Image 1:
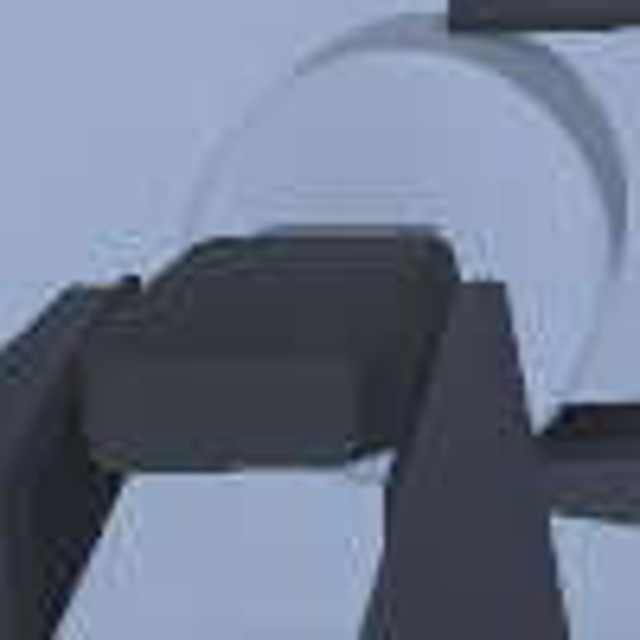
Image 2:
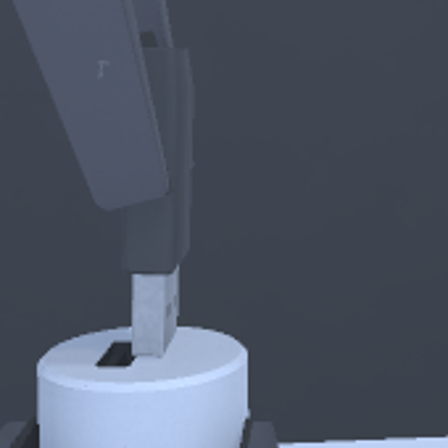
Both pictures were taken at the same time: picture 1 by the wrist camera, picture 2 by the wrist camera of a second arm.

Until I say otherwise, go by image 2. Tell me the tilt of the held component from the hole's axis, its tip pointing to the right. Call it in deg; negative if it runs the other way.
-2
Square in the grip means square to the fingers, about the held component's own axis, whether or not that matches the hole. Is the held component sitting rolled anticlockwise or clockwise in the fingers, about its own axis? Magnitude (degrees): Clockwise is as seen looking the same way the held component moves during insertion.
0°
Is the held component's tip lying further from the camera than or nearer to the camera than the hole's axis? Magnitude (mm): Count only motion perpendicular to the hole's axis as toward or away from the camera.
2.9 mm further
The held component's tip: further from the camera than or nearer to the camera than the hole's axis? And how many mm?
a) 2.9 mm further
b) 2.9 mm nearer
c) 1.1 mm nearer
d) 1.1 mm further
a
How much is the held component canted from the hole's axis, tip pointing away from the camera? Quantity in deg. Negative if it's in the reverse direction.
2
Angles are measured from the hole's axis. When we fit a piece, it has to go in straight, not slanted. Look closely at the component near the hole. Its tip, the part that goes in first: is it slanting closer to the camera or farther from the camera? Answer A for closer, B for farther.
B
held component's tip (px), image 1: (349,258)
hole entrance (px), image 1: (406,317)
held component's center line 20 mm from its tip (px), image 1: (299,320)
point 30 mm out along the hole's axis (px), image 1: (326,457)
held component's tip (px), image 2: (154,343)
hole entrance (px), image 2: (121,353)
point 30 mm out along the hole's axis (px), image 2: (117,140)
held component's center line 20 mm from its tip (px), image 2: (158,206)
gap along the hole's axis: 0.4 mm
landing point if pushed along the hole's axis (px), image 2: (154,345)
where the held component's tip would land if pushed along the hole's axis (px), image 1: (350,256)
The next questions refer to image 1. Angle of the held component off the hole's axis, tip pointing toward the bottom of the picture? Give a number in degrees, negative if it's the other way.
3
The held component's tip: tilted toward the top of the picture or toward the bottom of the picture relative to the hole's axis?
down
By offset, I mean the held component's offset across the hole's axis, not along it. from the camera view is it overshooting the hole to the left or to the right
to the left
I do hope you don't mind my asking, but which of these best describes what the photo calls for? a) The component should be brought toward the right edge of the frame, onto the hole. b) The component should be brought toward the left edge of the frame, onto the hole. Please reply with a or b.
a
